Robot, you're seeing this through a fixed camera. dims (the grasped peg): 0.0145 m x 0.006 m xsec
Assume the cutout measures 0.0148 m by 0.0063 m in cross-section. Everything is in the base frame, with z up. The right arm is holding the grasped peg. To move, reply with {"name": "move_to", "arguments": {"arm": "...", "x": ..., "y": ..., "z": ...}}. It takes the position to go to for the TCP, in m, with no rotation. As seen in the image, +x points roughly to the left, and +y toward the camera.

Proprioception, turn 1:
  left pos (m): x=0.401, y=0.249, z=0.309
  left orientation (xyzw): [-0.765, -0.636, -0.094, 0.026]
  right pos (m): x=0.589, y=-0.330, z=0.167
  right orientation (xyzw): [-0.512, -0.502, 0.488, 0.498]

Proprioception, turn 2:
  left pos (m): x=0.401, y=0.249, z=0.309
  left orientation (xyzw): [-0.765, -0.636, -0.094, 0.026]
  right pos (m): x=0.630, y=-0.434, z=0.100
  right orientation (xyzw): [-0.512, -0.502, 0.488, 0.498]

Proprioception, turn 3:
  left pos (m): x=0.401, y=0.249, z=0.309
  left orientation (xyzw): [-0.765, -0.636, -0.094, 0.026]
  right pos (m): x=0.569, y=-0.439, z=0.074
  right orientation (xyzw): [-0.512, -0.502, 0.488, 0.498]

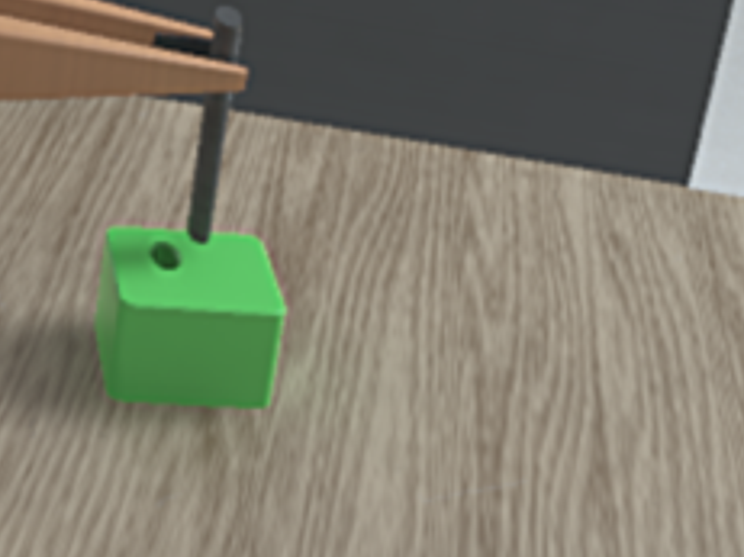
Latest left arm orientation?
[-0.765, -0.636, -0.094, 0.026]
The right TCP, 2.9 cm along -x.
{"name": "move_to", "arguments": {"arm": "right", "x": 0.540, "y": -0.439, "z": 0.074}}
